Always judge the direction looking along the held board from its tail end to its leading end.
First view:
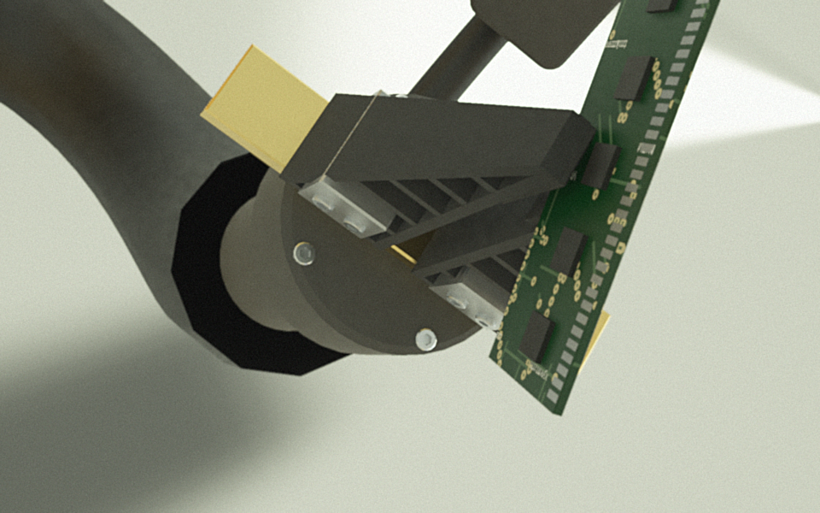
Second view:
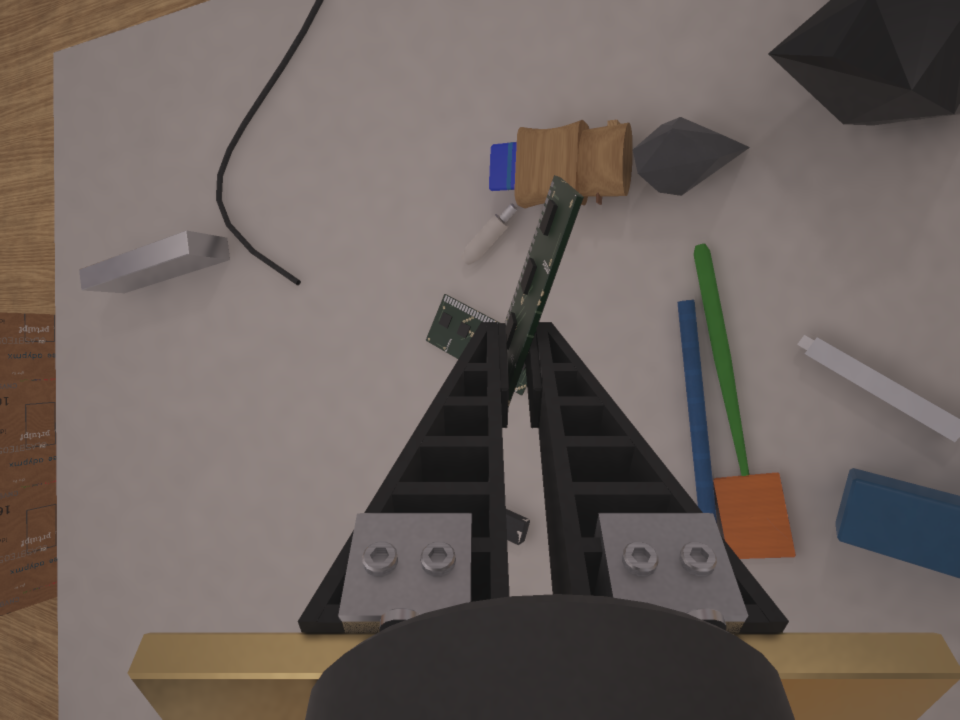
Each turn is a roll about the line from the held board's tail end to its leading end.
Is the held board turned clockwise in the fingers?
yes
